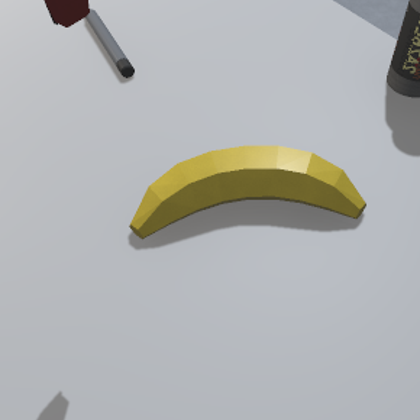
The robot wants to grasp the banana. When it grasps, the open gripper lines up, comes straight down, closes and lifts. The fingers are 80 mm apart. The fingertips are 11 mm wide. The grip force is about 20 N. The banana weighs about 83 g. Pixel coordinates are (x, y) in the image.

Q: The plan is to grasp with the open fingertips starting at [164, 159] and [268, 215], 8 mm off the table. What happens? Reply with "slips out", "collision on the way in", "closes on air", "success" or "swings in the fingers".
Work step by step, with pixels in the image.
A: Way in: clear.
The fingers overlap it by 22 mm from their tips.
Width at the pads: 53 mm
Once gripped, the pads press on it about 10° from head-on.
Weight: about 83 g
Center of mass: [247, 183], 17 mm horizontally from the middle of where it's gripped
The pads can hold that.
Answer: success
